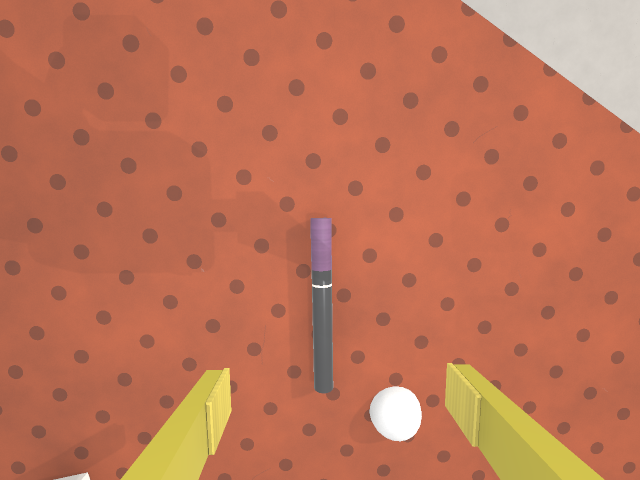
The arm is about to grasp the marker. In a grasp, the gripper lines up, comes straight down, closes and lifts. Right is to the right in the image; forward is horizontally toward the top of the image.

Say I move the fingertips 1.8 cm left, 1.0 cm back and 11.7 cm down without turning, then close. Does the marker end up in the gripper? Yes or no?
Yes

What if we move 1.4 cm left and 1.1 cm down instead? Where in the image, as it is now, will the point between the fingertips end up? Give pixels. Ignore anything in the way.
[302, 370]
